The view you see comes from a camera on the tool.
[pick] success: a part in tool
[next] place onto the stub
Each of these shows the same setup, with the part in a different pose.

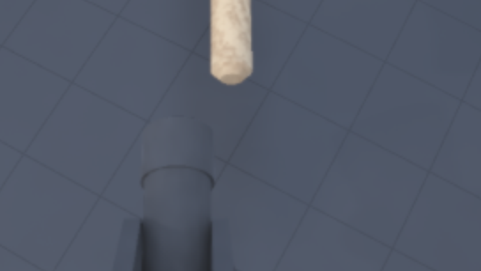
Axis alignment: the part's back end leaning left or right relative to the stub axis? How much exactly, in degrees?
0 degrees

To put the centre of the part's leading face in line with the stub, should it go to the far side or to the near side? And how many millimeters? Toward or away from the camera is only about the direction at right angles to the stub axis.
near side, 7 mm
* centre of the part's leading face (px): [178, 134]
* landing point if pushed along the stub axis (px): [178, 93]

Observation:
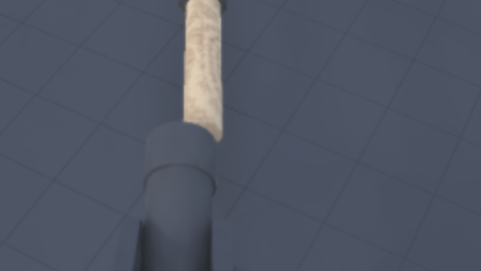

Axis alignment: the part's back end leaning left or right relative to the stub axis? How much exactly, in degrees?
left, 1 degree

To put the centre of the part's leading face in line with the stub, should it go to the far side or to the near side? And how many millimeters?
far side, 1 mm
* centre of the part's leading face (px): [181, 144]
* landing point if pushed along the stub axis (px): [181, 138]
